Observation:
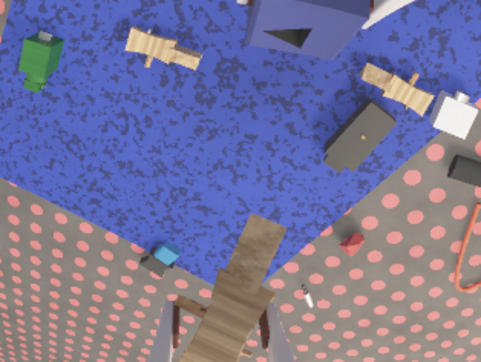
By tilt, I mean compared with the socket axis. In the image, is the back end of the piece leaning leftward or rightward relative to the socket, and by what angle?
Leftward, 17.8°
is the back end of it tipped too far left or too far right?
left
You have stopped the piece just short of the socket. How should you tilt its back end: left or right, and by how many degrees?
Right, 17.8°
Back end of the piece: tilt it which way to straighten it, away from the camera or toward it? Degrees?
Away from the camera, 3.7°
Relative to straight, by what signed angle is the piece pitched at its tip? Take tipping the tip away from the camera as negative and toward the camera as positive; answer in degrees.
-3.7°
